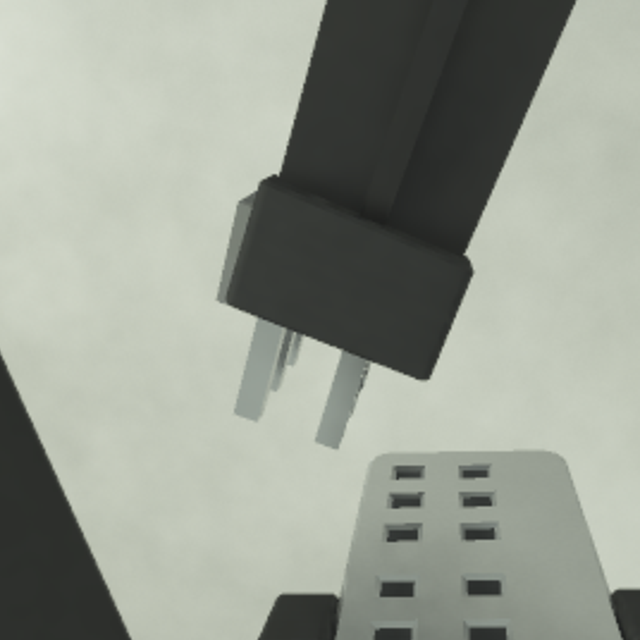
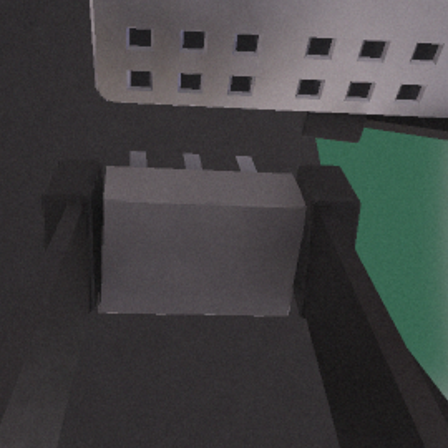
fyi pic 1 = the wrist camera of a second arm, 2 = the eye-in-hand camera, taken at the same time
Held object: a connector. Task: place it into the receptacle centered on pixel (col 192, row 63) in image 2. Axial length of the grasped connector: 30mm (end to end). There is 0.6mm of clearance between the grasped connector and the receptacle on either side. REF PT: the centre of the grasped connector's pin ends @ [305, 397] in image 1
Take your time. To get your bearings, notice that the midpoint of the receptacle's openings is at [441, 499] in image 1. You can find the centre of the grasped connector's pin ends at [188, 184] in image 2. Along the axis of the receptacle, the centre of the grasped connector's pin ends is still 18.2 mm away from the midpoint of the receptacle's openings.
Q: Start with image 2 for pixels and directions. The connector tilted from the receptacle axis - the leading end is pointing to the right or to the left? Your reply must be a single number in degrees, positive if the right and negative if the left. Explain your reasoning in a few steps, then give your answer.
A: Leading end at [188, 184]
20 mm back along its center line: [196, 232]
If it were straight, that would be at [186, 258]
The difference has a component of 9.1 px to the right
At about 4.91 px/mm, that's 9.1 / 4.91 = 1.9 mm
Its back end leans asin(1.9 / 20) = 5° that way, so its leading end points to the left
Final answer: -5
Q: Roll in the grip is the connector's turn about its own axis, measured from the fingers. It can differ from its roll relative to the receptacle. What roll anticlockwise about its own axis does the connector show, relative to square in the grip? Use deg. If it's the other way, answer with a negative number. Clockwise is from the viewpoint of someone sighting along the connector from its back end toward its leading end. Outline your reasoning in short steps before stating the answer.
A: Across its leading end, its midline runs from [128, 181] to [246, 186]
Square in the fingers, that would run from [128, 185] to [246, 182]
So it's rolled about 4° clockwise
Final answer: -4
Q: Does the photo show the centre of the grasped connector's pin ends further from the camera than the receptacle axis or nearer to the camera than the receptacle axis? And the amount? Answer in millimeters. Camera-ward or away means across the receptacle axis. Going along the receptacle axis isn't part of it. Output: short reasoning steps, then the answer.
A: Image 2: leading end at [188, 184], receptacle at [192, 63]
Image 1: leading end at [305, 397], receptacle at [441, 499]
Let g be the gap along the axis, d the offset away from image 2's camera, and s the offset to the right in image 2
s ≈ -0.6 mm
In image 2 it looks 27.8 mm out along the axis: 0.61 g + 0.79 d = 27.8
In image 1 it looks 16.5 mm out along the axis: 0.91 g - 0.01 d - 0.41 s = 16.5
Solving: g = 18.1 mm, d = 21.2 mm
Final answer: 21.2 mm further
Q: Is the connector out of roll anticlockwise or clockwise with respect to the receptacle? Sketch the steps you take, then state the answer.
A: Across its leading end, its midline runs from [128, 181] to [246, 186]
Matched to the receptacle, that would run from [128, 184] to [246, 183]
So it's rolled about 3° clockwise
Final answer: clockwise
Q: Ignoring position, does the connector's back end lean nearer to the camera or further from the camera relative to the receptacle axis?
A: nearer
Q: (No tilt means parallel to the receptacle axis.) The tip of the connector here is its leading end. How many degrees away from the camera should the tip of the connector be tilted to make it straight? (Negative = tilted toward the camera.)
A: -21°
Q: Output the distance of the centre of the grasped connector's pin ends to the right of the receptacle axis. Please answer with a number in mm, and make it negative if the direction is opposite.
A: -0.6
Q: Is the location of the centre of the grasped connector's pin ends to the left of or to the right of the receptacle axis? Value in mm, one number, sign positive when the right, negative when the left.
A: -0.6
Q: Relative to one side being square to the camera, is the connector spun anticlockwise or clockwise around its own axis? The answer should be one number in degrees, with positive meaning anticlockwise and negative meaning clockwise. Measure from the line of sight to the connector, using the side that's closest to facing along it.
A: -14
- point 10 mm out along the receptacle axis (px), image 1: [440, 443]
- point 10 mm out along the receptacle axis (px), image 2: [191, 91]
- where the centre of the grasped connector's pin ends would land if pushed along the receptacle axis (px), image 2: [188, 129]
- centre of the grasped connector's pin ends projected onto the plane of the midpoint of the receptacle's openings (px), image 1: [315, 502]
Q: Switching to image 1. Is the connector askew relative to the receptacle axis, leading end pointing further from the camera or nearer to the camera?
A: further
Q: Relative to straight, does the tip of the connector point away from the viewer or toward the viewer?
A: away
